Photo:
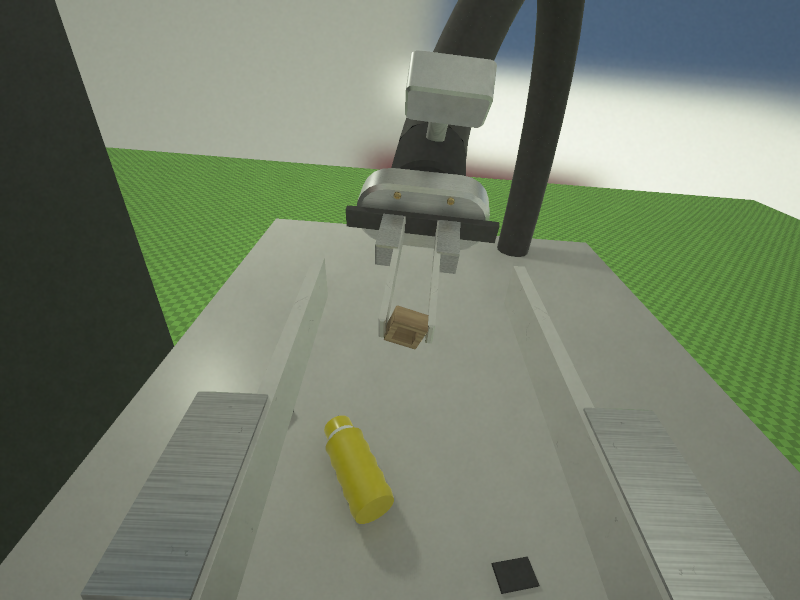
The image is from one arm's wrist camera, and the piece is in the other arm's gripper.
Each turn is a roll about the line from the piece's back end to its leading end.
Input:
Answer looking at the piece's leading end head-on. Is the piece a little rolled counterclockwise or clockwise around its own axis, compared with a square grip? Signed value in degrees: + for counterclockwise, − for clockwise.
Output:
-16

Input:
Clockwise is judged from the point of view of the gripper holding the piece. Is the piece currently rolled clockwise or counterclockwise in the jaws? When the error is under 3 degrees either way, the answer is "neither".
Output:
counterclockwise
